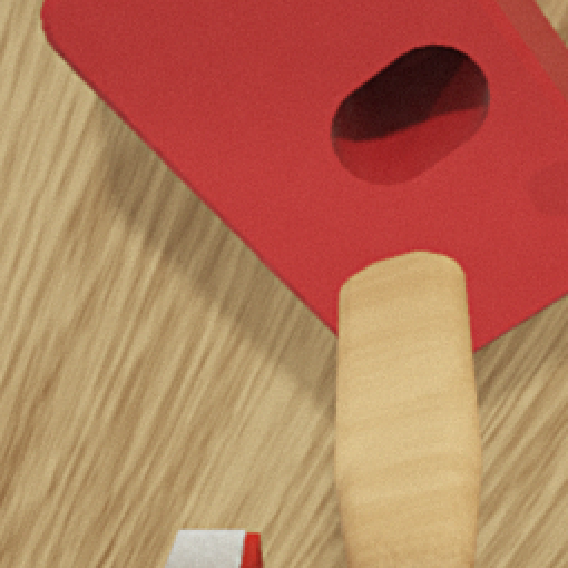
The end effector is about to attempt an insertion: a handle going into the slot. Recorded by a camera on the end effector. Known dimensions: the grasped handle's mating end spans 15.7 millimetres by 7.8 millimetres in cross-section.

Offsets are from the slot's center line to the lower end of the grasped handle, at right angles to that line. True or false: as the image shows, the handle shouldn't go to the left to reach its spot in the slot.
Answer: True
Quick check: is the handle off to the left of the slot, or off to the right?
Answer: It's off to the left.
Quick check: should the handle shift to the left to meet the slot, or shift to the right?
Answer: It should shift to the right.
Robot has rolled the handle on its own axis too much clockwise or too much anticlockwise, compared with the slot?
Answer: clockwise
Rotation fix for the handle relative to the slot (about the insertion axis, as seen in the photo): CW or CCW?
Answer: CCW
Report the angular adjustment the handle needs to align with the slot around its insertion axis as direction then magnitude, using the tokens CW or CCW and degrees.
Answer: CCW 20
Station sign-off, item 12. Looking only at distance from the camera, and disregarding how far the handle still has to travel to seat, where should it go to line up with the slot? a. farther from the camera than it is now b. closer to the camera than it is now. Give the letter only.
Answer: b
